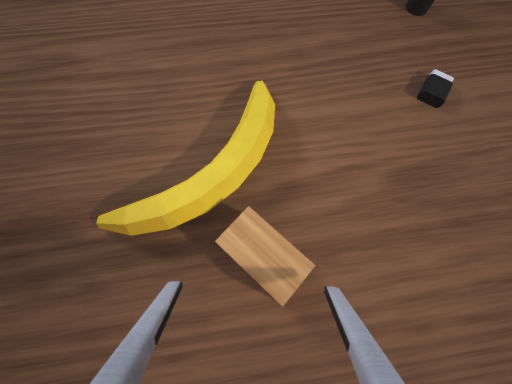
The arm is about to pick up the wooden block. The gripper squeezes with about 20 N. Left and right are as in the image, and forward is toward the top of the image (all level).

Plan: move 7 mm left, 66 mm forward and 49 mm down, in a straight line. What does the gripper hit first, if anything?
The banana

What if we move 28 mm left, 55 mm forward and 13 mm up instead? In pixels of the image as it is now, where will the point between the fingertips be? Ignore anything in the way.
(204, 185)

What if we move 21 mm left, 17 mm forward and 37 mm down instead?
(223, 258)

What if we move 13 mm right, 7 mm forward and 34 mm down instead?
(272, 273)

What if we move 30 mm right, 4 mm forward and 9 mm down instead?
(303, 277)
